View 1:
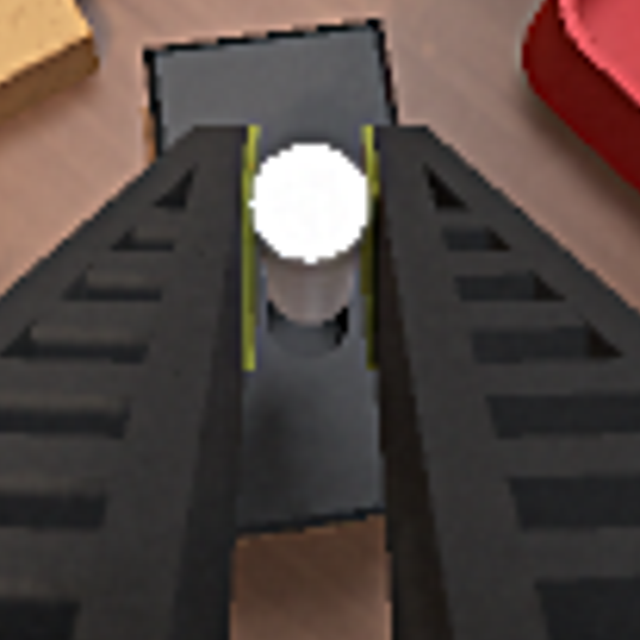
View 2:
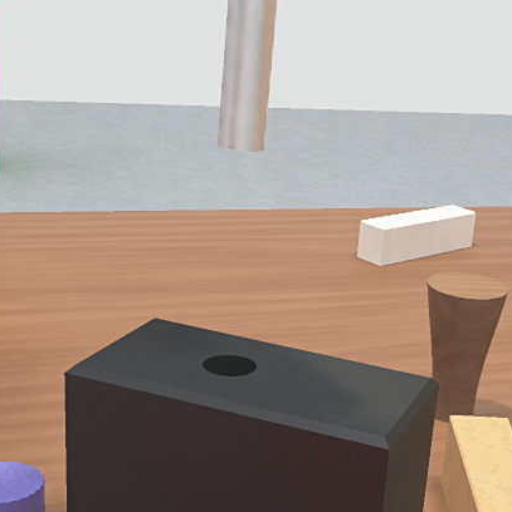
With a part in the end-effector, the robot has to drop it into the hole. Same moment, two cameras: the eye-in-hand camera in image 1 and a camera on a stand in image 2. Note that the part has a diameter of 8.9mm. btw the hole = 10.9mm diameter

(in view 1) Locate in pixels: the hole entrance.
x=307, y=317

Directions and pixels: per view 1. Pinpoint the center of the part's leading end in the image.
x=310, y=281

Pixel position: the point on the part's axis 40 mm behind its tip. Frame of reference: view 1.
x=310, y=211

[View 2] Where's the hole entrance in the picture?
x=229, y=365

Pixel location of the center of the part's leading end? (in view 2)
x=240, y=147

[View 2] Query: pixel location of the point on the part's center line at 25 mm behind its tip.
x=251, y=10

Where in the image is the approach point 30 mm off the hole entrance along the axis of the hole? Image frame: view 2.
x=236, y=223

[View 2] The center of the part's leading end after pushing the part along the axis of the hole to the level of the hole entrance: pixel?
x=231, y=360

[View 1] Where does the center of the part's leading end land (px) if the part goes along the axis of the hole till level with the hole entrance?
x=289, y=327

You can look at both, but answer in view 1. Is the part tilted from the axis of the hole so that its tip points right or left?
right

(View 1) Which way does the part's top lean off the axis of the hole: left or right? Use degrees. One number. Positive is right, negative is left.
-4

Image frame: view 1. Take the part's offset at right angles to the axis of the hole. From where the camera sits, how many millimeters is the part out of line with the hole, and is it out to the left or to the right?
2 mm, to the left

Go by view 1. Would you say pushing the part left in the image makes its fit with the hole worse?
Yes

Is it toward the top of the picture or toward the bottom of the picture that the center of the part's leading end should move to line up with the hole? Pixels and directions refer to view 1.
up

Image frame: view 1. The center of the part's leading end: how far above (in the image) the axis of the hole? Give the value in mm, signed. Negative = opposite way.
-1
